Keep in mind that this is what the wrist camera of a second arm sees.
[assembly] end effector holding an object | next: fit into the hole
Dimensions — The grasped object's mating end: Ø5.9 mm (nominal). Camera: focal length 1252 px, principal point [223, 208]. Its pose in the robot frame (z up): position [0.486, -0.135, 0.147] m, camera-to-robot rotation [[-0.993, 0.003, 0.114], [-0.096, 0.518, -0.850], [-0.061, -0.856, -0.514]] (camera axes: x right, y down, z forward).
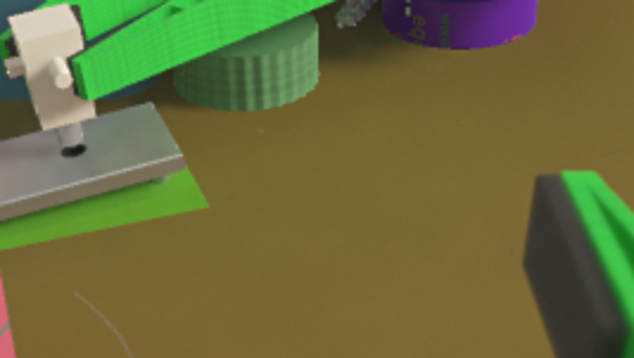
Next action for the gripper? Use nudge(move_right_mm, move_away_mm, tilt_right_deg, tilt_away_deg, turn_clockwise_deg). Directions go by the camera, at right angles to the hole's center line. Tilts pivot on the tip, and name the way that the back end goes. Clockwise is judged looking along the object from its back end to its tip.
nudge(0.0, 0.0, 0, 0, 0)

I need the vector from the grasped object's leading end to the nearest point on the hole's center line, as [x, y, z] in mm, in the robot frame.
[0.0, 0.0, 0.0]

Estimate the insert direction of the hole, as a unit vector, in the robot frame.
[-0.07, -0.03, -1.00]

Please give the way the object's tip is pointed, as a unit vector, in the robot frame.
[-0.07, -0.03, -1.00]
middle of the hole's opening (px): [73, 150]
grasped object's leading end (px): [71, 140]
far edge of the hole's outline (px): [72, 144]
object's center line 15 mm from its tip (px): [57, 82]
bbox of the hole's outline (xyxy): [59, 143, 86, 157]
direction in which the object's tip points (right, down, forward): [0.14, 0.84, 0.53]
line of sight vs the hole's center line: 62°
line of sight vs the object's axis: 62°
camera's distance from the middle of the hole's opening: 29.1 cm
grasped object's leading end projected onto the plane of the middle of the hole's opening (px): [73, 150]
